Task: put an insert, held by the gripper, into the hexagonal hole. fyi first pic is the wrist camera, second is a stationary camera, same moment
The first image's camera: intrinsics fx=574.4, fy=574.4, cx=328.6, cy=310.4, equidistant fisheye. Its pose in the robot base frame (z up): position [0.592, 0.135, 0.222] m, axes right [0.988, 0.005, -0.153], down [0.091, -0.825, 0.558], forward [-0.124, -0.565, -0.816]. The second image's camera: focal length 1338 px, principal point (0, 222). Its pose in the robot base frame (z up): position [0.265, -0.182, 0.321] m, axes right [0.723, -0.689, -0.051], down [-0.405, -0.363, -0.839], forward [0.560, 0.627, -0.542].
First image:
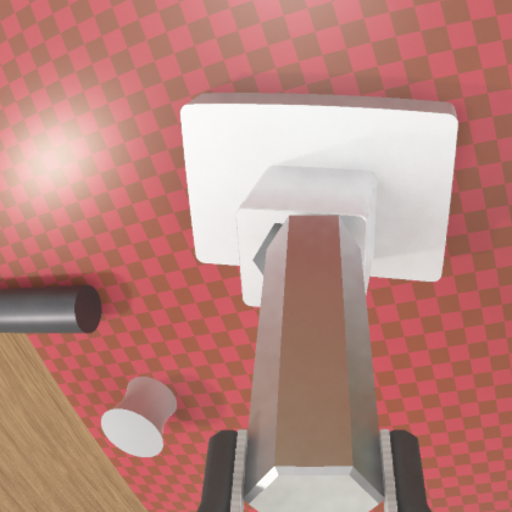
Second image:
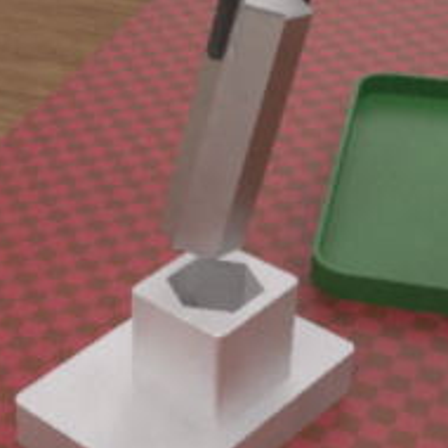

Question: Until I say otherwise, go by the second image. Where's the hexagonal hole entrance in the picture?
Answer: (215, 284)
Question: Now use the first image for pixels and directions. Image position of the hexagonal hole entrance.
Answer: (300, 263)
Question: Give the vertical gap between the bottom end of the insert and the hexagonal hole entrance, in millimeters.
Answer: 9.8 mm
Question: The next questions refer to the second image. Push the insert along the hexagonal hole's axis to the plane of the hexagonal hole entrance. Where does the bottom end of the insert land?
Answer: (199, 262)
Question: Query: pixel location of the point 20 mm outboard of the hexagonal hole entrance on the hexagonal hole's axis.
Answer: (217, 233)
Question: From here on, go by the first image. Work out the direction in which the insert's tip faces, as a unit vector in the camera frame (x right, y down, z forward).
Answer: [-0.02, -0.66, 0.75]
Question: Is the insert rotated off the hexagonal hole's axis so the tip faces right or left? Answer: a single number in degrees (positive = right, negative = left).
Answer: -12
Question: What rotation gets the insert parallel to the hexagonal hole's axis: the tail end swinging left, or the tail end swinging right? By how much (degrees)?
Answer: Left, 12 deg
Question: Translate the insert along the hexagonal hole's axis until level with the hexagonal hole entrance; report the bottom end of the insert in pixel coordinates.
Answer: (319, 233)
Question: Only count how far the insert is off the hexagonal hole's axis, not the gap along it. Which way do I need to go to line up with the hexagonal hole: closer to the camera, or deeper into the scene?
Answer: Deeper into the scene.
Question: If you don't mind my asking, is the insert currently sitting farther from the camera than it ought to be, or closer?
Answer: closer
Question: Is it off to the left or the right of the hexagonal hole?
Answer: right
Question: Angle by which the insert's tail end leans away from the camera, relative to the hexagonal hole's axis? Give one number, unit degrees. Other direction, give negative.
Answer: 4
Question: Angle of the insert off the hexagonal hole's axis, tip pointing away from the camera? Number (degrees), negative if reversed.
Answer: -4
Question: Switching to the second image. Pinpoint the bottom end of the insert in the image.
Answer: (199, 238)
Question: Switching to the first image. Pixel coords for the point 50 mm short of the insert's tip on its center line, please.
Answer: (313, 368)
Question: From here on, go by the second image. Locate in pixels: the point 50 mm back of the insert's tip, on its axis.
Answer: (237, 106)
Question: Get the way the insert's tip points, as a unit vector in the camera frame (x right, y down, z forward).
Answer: [-0.16, 0.84, 0.51]
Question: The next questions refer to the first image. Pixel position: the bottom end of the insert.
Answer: (313, 247)
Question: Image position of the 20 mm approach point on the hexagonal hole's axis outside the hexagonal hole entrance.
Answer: (287, 296)
